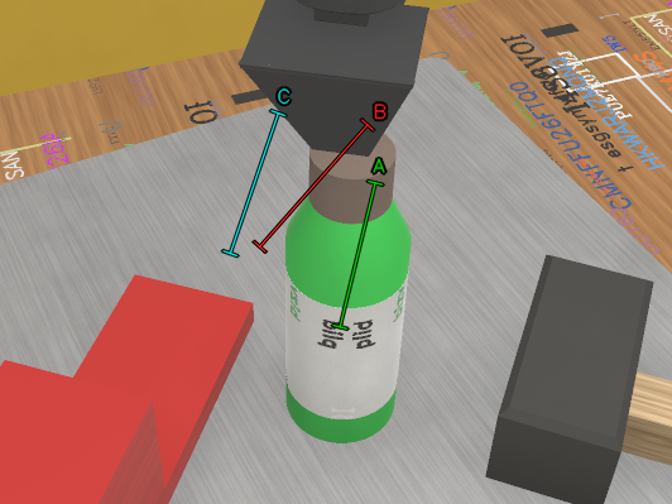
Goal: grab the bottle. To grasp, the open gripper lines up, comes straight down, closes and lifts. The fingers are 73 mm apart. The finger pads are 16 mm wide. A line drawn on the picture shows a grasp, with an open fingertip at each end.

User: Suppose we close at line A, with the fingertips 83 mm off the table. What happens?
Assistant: It's held firmly, and lifts cleanly.
